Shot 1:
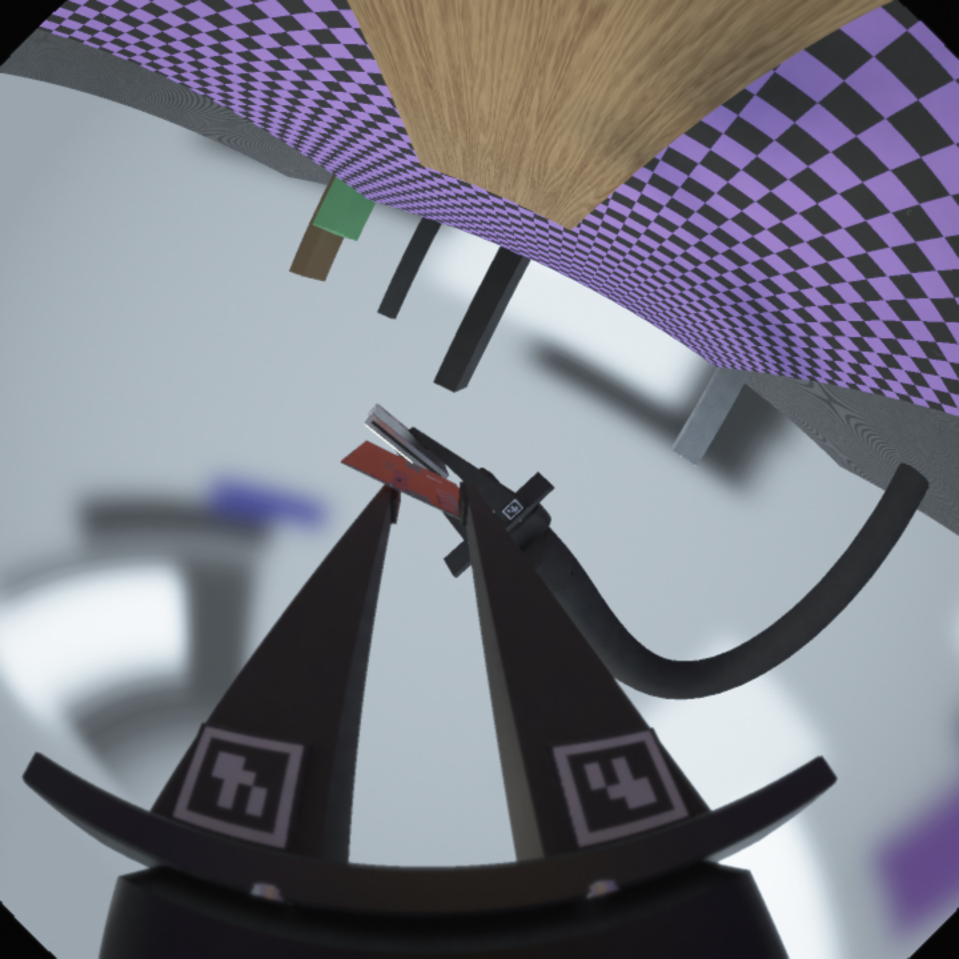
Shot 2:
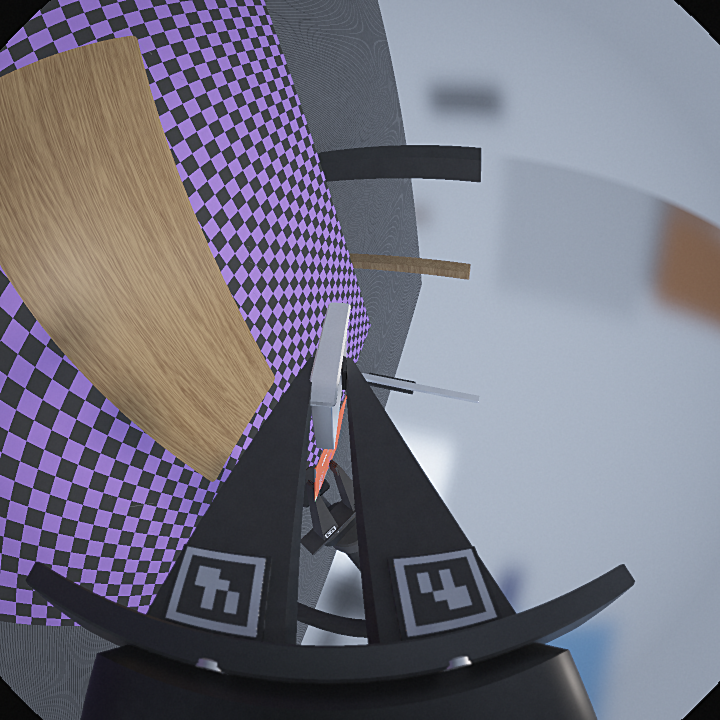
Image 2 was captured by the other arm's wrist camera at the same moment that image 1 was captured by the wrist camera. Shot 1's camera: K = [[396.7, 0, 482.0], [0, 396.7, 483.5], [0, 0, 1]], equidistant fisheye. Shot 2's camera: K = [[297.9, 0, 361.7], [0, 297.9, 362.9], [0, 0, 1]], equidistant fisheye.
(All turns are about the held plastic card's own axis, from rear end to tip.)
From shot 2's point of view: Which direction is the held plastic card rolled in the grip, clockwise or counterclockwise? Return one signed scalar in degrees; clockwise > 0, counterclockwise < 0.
-24
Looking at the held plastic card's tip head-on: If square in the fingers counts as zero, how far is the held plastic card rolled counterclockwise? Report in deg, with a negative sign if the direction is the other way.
24
